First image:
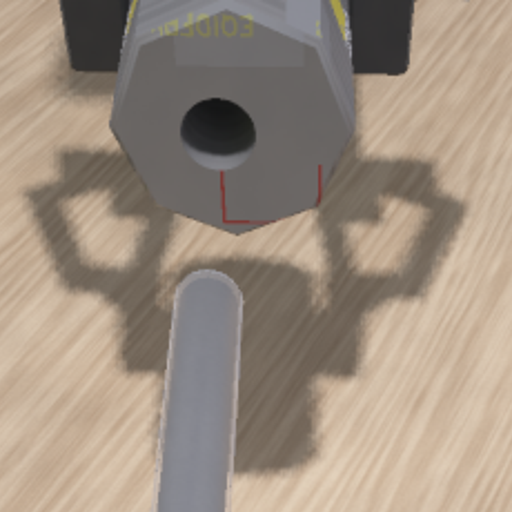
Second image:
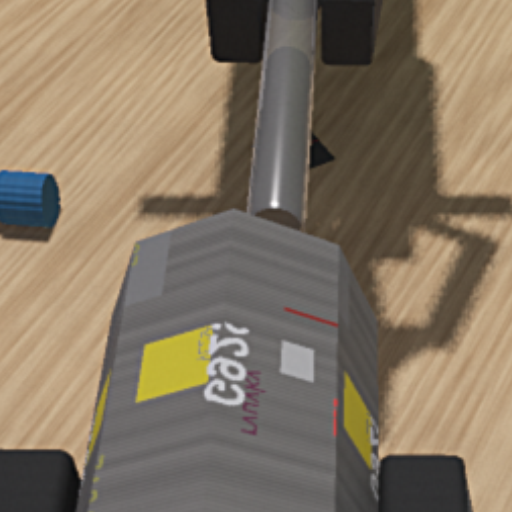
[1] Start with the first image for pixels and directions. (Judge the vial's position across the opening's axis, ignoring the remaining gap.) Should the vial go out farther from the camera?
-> No
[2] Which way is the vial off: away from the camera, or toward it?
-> away
